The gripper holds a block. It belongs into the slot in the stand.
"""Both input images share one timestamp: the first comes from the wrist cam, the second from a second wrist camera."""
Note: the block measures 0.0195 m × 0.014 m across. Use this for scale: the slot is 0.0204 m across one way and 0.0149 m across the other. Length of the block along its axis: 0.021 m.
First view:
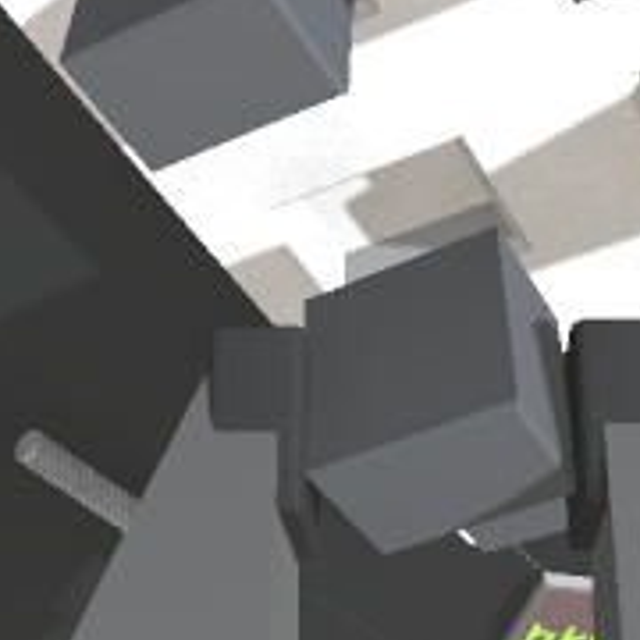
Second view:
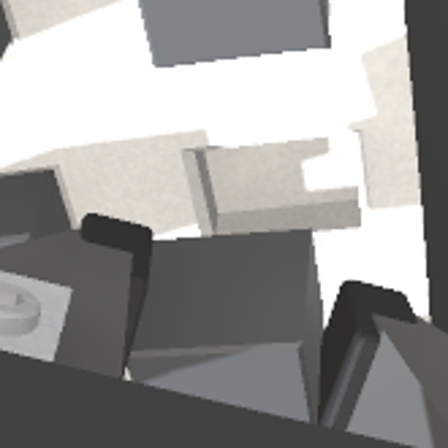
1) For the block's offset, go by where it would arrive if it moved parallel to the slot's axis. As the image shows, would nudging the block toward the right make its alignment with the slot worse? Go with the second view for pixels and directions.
No
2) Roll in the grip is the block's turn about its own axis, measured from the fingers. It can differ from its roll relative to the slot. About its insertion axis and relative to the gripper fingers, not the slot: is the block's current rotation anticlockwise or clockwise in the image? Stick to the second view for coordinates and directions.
anticlockwise
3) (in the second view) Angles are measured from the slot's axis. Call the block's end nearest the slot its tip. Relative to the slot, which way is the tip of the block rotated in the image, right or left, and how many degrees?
Right, 3 degrees
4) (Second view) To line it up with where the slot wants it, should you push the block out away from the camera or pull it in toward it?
Pull in
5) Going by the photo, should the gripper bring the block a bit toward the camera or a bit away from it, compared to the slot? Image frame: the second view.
A bit toward the camera, 3 mm.
